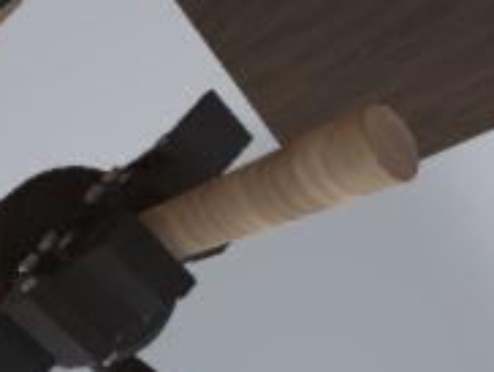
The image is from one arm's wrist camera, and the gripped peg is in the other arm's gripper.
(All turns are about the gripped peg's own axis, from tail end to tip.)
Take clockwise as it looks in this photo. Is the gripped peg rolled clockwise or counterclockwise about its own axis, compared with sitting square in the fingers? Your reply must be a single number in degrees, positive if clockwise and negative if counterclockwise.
4

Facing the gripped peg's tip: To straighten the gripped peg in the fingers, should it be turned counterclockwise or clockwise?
Counterclockwise
